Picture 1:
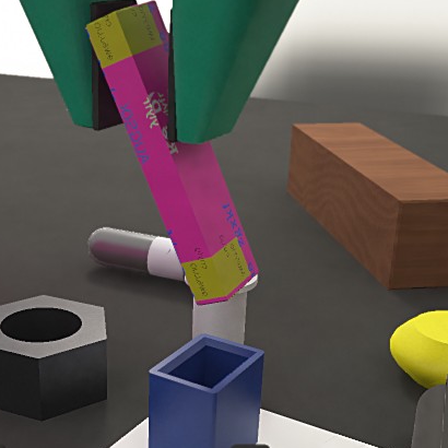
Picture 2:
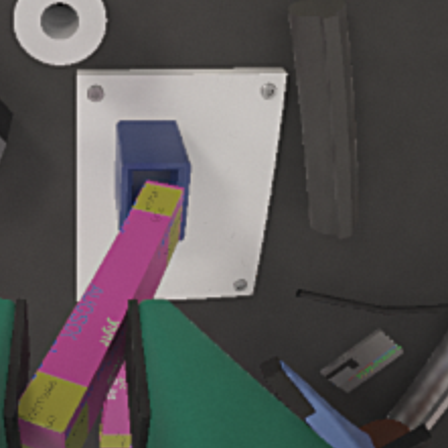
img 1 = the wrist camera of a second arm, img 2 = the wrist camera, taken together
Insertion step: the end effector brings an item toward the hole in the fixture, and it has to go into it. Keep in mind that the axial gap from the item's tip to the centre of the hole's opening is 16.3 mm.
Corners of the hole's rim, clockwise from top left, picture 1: [165, 370], [206, 340], [249, 352], [209, 384]
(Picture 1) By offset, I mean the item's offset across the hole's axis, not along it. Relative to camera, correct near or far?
Near
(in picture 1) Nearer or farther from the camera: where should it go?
nearer
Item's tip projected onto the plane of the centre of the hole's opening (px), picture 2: [156, 176]
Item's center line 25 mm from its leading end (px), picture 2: [130, 277]
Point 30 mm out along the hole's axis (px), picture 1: [213, 247]
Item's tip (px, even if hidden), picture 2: [164, 209]
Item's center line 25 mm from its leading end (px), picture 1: [192, 196]
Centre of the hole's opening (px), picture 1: [208, 361]
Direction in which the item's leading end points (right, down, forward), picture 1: [0.38, 0.90, 0.24]
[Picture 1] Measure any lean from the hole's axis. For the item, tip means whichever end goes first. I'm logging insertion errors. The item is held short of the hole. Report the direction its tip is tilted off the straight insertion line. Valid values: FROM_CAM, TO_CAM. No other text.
TO_CAM
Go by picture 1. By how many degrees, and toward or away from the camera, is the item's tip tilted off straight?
6 degrees, toward the camera.
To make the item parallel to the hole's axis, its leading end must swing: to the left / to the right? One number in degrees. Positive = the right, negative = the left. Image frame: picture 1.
-23
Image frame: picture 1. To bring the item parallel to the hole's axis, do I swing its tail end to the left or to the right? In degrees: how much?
23° right
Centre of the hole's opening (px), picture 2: [154, 204]
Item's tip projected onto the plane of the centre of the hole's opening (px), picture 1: [225, 348]
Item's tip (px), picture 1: [229, 289]
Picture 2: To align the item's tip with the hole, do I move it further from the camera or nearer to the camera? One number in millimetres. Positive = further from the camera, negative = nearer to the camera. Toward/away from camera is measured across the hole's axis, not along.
8.7
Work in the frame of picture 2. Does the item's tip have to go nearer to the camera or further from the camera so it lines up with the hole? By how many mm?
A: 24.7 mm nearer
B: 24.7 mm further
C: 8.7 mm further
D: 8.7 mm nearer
C
